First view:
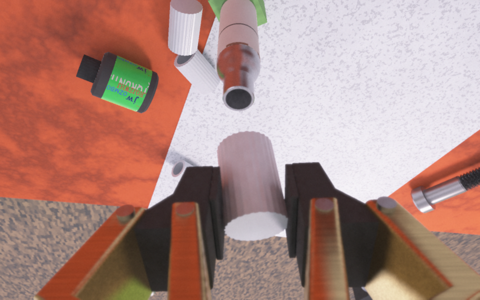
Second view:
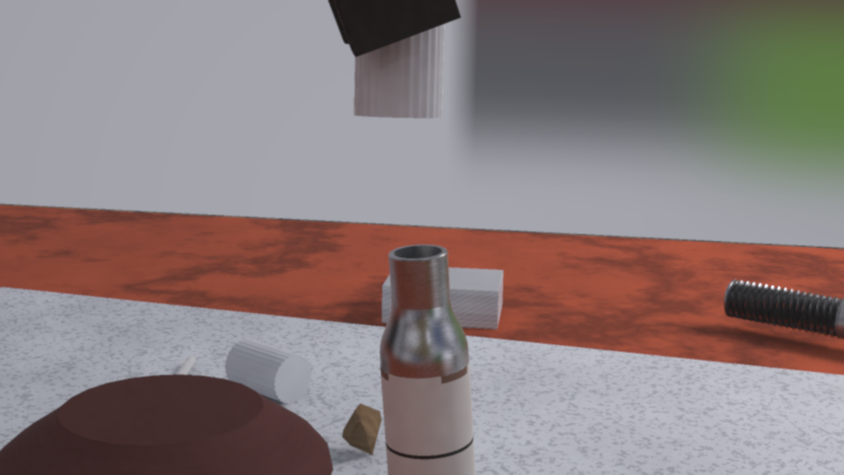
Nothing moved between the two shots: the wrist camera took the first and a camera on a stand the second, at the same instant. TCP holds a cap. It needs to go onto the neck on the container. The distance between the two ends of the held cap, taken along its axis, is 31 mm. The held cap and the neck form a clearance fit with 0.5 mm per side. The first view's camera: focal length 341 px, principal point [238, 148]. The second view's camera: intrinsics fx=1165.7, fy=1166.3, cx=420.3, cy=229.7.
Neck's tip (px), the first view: [238, 99]
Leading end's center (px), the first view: [244, 149]
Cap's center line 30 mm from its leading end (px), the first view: [256, 224]
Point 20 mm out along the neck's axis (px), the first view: [238, 131]
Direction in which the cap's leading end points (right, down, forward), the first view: [-0.11, -0.78, 0.61]
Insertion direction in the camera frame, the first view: [0.00, -0.73, 0.68]
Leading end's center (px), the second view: [398, 116]
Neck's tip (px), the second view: [417, 251]
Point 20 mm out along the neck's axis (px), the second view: [412, 168]
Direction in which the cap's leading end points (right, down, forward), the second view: [-0.03, 0.99, 0.13]
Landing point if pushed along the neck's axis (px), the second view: [406, 250]
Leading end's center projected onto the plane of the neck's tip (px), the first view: [243, 94]
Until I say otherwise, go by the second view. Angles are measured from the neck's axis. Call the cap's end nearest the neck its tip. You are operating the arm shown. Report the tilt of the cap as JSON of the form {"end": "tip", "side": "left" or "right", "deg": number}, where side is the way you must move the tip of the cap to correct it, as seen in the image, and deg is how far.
{"end": "tip", "side": "right", "deg": 5}
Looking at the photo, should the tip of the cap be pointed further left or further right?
It should be pointed further right.
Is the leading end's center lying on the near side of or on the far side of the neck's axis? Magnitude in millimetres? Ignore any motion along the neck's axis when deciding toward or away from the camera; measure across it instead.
Far side, 2.0 mm
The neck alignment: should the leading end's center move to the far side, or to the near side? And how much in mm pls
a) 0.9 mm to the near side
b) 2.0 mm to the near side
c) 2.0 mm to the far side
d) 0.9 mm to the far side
b
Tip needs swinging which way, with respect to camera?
Away from the camera.
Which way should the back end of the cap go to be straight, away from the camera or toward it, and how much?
Toward the camera, 7 degrees.
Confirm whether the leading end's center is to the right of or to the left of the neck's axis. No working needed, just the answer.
Left
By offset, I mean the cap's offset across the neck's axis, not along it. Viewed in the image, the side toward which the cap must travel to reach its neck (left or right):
Right
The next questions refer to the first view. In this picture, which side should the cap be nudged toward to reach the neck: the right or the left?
It should be nudged toward the left.
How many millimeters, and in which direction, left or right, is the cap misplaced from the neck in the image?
2.2 mm, right
